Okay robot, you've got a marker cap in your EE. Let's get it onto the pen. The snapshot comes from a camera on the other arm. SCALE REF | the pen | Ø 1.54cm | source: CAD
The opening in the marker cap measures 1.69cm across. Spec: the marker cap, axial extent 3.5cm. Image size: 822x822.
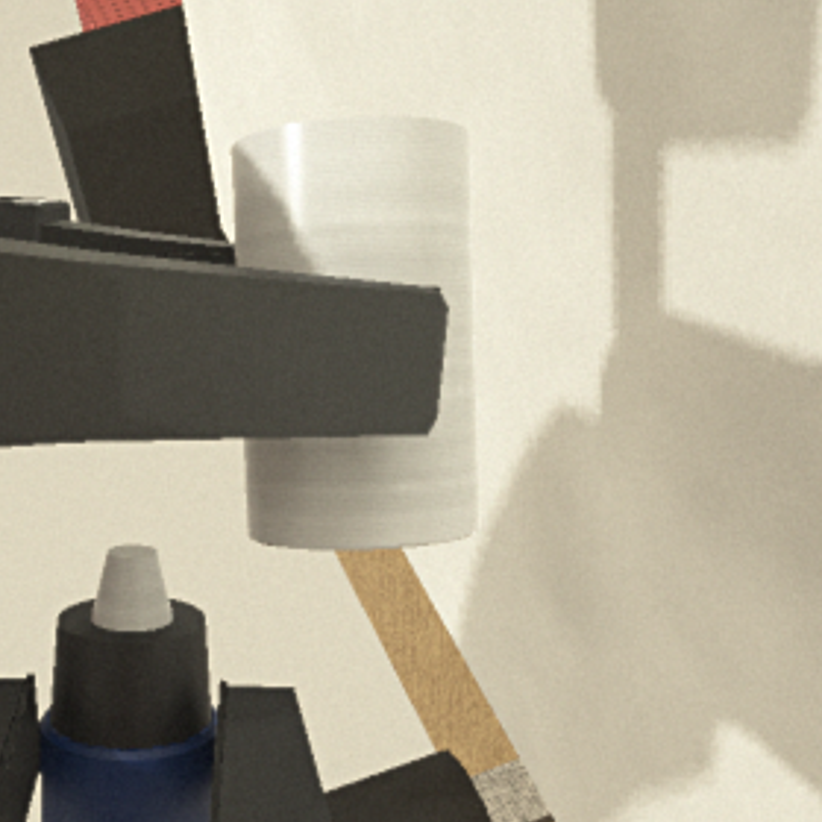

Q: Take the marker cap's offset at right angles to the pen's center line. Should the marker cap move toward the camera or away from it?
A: away
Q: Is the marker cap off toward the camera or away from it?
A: toward
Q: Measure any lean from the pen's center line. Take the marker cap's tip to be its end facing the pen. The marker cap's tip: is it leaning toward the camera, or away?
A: toward
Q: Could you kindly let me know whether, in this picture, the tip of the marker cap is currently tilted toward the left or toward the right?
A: The tip is tilted toward the right.
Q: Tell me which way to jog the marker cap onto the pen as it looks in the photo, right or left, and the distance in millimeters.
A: Left, 21.1 millimeters
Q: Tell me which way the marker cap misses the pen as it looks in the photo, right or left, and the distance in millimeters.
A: Right, 21.1 millimeters
